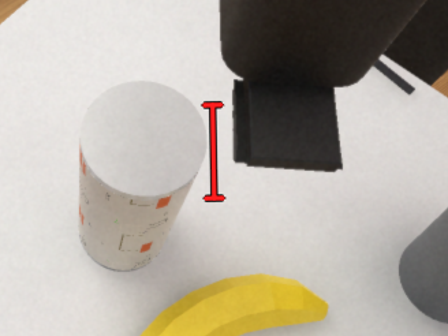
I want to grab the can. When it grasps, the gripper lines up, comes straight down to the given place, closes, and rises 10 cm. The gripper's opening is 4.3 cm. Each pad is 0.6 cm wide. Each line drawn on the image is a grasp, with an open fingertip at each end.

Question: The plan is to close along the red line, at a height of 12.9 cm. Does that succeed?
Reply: No
